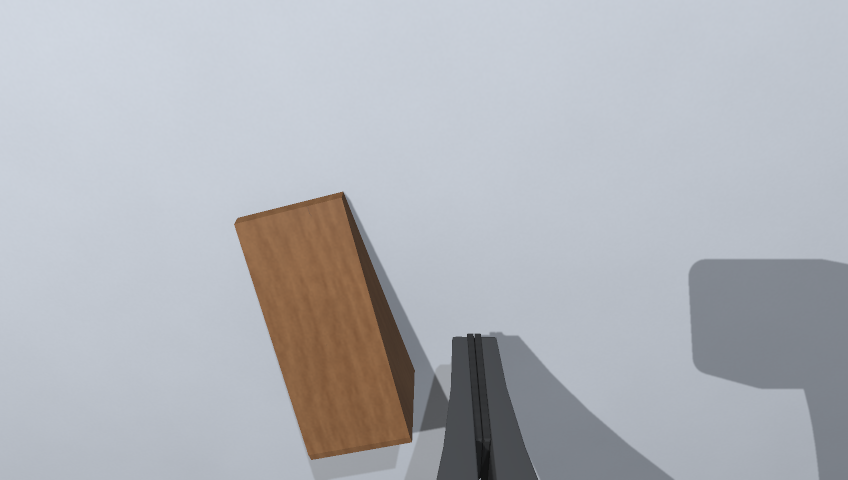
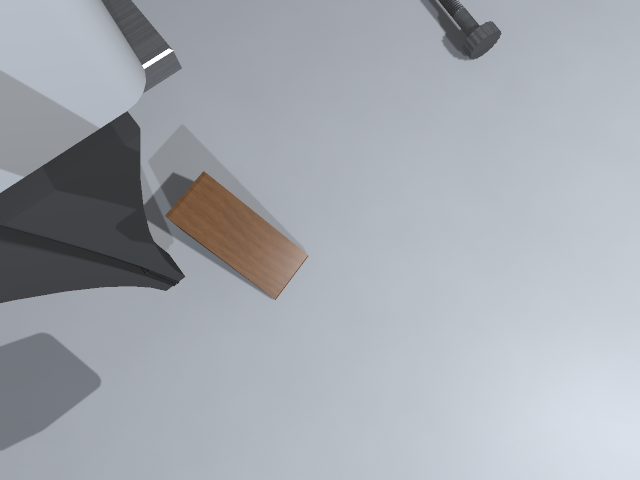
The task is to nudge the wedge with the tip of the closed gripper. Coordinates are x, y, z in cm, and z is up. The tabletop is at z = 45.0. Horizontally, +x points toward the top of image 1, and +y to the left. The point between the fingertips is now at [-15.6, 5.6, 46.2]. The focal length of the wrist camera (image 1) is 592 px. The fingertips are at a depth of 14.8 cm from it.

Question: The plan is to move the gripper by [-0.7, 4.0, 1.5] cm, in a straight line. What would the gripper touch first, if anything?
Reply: The wedge
